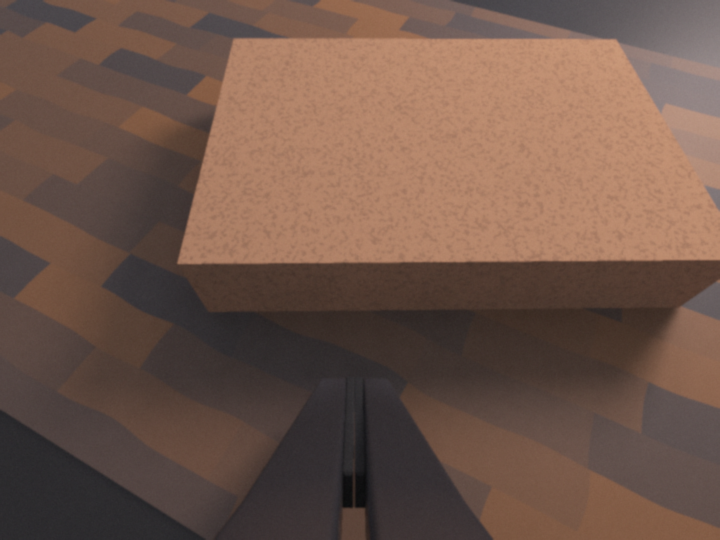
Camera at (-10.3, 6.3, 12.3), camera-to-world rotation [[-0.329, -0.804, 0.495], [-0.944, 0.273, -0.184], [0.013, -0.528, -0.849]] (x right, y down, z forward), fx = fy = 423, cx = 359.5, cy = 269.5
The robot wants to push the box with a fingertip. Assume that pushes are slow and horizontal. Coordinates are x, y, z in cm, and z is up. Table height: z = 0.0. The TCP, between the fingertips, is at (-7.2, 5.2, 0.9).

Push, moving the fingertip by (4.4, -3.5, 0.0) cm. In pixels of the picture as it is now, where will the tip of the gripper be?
(411, 231)

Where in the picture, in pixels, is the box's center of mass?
(435, 160)

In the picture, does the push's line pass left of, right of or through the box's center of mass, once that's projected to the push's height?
Through it

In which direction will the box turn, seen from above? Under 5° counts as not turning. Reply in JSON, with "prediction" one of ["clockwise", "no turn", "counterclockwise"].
{"prediction": "no turn"}

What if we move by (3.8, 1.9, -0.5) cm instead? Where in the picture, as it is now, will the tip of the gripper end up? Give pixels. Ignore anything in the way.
(256, 298)
